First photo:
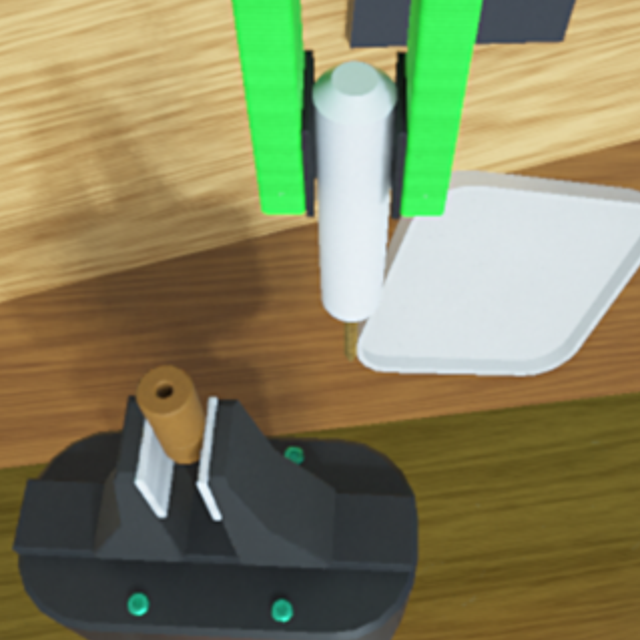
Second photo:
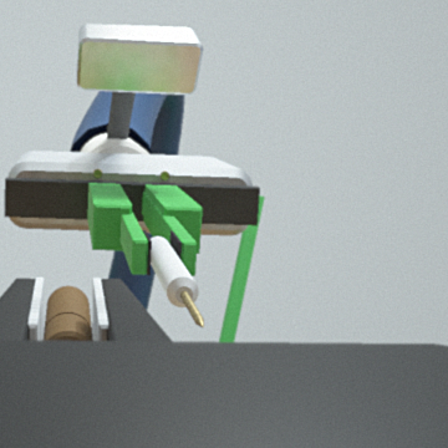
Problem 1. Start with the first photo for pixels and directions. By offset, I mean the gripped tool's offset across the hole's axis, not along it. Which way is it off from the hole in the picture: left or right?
Right
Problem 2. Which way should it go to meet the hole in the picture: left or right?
Left
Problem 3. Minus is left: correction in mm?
-31.8 mm
